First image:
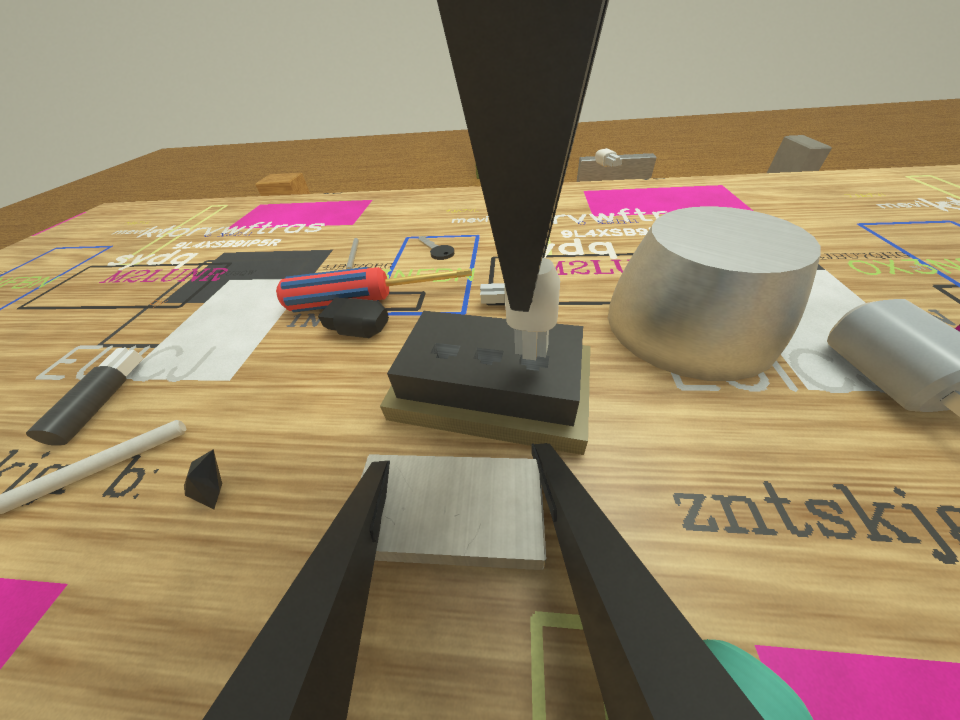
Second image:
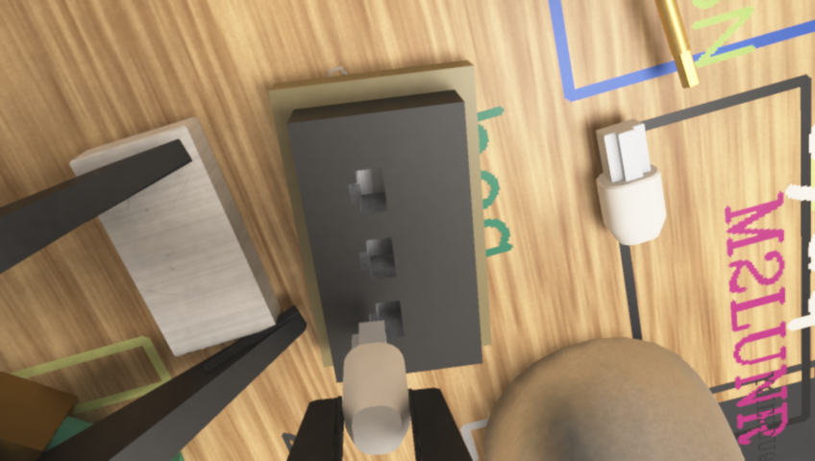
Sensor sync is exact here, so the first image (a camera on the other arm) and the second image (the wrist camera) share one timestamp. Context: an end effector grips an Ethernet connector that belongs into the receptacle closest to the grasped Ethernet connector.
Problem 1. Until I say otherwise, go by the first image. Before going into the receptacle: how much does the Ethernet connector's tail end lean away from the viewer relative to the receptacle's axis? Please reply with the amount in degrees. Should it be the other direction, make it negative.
+0.7
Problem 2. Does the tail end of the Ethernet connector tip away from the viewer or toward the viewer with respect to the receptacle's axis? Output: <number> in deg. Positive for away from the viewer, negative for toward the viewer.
+0.7
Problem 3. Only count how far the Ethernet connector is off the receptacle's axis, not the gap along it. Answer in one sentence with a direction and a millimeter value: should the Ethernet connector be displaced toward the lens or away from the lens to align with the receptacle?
It should be displaced 5 mm away from the lens.
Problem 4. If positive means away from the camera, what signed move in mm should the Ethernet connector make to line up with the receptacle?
+5 mm
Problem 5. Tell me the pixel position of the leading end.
[531, 350]
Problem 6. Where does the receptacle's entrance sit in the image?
[534, 360]
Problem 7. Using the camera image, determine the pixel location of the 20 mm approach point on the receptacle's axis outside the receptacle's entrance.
[536, 322]
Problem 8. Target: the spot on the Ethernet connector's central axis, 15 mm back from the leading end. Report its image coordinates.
[531, 319]
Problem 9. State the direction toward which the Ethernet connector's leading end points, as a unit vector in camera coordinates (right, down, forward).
[0.10, 0.71, 0.69]
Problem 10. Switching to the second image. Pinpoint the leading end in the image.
[373, 340]
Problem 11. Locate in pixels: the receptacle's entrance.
[389, 320]
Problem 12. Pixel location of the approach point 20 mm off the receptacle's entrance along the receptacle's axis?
[393, 362]
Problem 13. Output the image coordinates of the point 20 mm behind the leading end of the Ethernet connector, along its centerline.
[375, 385]
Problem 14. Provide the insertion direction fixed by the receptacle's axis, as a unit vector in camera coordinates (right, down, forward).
[-0.07, -0.40, 0.92]
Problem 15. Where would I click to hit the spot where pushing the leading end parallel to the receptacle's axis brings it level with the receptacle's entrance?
[373, 320]
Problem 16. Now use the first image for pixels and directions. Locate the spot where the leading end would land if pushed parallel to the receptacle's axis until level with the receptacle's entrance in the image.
[530, 368]
